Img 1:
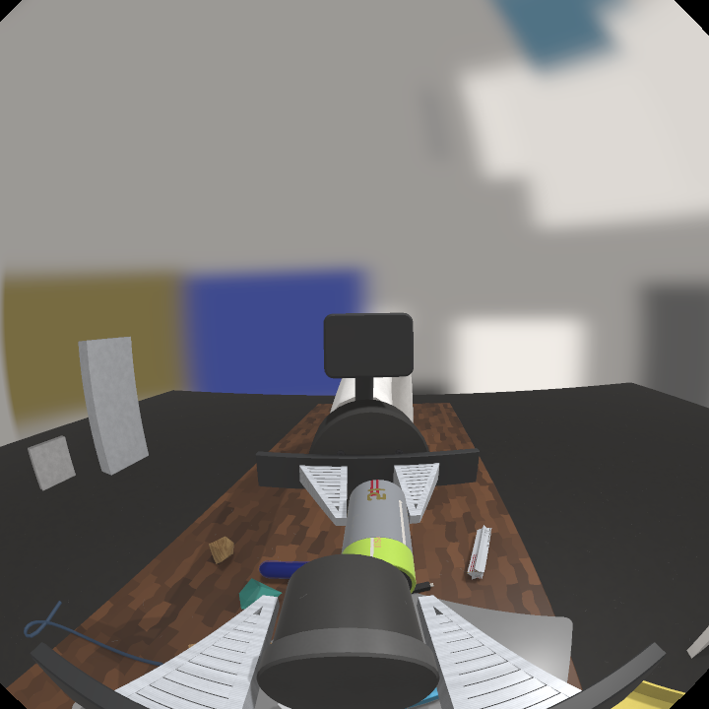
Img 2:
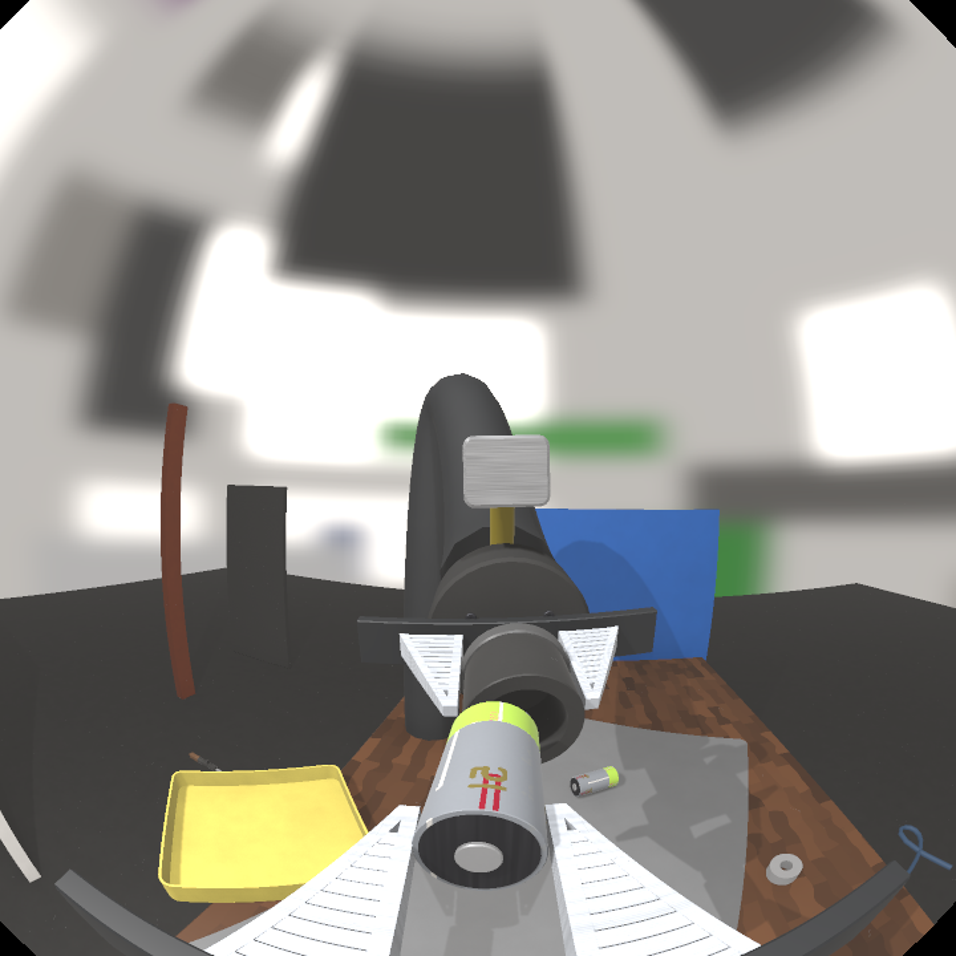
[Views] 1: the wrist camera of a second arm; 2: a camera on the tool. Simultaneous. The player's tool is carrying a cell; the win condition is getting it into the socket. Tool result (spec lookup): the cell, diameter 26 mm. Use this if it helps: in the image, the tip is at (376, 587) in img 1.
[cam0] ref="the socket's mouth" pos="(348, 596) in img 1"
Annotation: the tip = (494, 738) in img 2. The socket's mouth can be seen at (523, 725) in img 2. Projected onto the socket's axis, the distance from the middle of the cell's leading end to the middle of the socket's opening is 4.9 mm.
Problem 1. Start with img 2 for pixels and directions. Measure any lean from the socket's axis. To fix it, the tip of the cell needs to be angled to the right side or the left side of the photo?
It needs to be angled to the left side.

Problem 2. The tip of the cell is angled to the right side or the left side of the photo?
It is angled to the right side.

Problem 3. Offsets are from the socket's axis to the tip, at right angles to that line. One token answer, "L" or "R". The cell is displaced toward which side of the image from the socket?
L

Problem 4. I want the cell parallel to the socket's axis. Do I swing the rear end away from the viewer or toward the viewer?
Away

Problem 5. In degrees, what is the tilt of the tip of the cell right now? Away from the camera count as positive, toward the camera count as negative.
+9°
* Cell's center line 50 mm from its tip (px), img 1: (377, 501)
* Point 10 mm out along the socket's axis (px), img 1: (348, 576)
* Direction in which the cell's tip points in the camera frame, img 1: [-0.09, 0.15, -0.98]
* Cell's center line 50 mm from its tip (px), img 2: (478, 855)
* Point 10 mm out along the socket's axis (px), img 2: (527, 745)
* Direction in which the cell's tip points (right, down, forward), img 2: [0.11, 0.12, 0.99]
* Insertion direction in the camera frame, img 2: [0.02, -0.03, 1.00]
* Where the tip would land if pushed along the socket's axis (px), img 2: (493, 728)
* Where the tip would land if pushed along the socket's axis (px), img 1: (377, 597)
